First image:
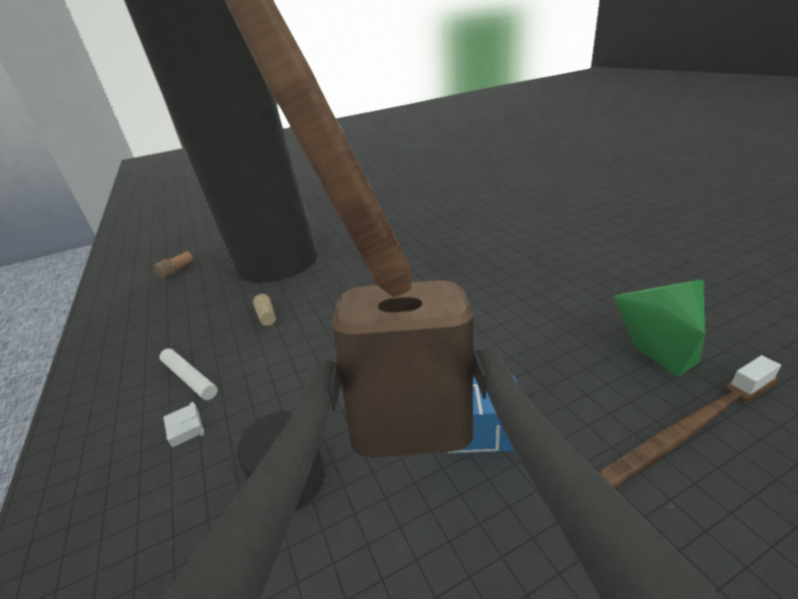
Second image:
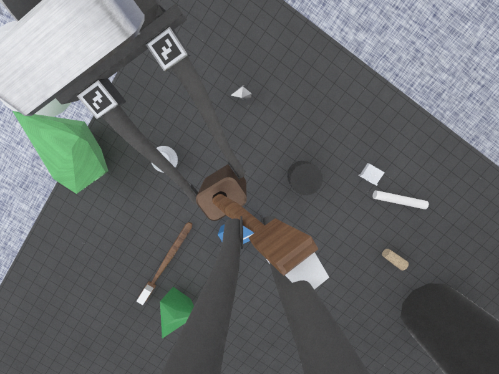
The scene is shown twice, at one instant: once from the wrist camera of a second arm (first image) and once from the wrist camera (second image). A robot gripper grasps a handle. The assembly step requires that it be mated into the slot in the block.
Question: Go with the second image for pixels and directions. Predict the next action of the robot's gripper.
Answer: Tilt the handle's back end 11 degrees left and 18 degrees away from the camera, pivoting on its leading end. Roll it 2 degrees counterclockwise, as seen from its back end. Move the handle 1.3 mm right. Then push it straight in.
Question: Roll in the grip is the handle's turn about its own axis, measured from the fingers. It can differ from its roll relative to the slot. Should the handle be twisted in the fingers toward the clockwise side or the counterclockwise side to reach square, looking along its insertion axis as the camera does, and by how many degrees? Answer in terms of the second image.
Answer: the clockwise side, 28 degrees
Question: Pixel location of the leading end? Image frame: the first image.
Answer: (401, 290)
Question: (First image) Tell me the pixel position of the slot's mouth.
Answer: (400, 304)
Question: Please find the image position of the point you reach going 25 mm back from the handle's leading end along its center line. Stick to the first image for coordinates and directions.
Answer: (349, 192)
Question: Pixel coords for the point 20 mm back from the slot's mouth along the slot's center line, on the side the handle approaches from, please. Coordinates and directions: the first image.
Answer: (393, 221)
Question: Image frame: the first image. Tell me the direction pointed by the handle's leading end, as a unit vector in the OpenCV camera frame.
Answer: [0.42, 0.78, 0.46]
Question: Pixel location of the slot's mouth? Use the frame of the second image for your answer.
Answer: (219, 197)
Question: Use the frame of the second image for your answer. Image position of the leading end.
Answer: (217, 198)
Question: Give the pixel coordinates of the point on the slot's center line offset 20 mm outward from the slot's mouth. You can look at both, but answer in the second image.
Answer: (216, 209)
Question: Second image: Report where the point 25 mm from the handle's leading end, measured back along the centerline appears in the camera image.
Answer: (224, 203)
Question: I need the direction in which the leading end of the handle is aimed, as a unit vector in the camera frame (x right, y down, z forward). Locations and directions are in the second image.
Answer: [-0.28, -0.07, 0.96]
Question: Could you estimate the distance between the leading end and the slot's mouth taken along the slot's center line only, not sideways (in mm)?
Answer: 4.1 mm
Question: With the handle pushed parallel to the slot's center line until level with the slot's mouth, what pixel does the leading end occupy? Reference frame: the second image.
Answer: (217, 196)
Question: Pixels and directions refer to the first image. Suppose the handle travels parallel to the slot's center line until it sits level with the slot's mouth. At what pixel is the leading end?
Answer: (402, 306)
